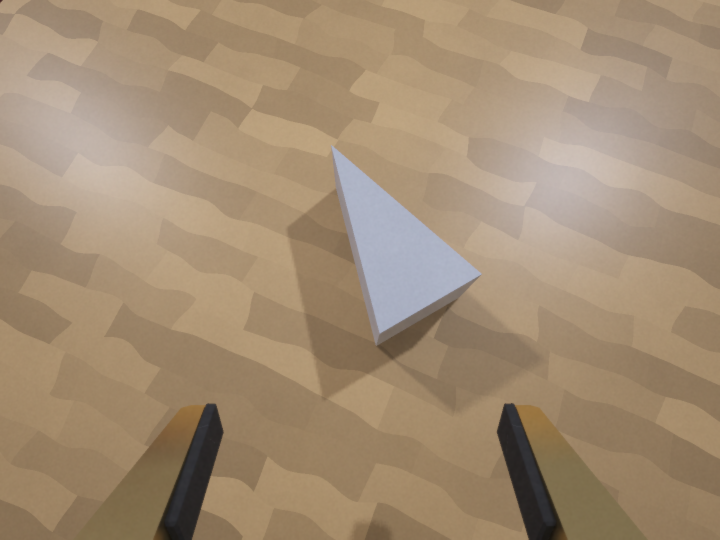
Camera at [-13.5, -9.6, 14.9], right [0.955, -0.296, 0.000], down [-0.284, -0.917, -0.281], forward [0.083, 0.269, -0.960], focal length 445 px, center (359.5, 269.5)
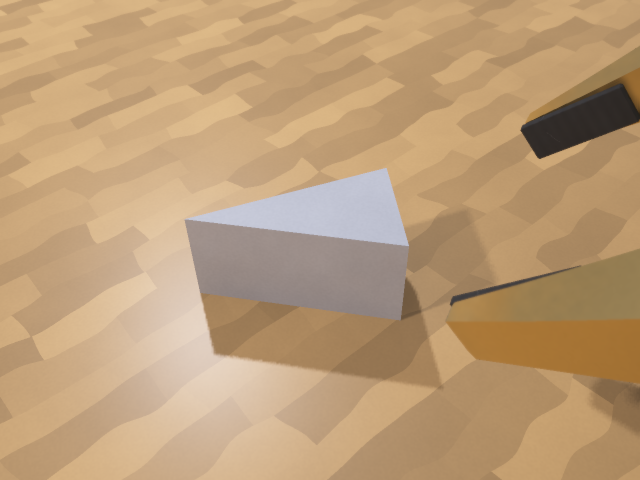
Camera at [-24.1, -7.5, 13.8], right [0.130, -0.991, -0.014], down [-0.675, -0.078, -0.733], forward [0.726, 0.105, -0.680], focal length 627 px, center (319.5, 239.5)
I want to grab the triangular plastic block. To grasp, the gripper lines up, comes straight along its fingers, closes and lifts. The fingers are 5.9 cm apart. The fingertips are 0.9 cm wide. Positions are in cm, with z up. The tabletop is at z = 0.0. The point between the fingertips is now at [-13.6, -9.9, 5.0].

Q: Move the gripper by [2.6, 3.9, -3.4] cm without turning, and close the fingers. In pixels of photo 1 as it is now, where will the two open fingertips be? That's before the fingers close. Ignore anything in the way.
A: [310, 263] and [498, 262]

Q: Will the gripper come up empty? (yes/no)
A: no
